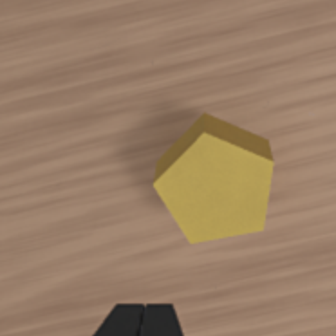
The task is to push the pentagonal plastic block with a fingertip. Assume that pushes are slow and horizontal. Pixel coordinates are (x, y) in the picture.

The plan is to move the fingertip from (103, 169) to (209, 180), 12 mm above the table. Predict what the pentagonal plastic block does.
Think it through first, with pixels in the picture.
In the picture, it goes mostly right.
The center of mass is at (216, 179).
The push's line passes through the center of mass.
Pushing right, through the center of mass, slides it with almost no turn.
Answer: It slides along with almost no turn.
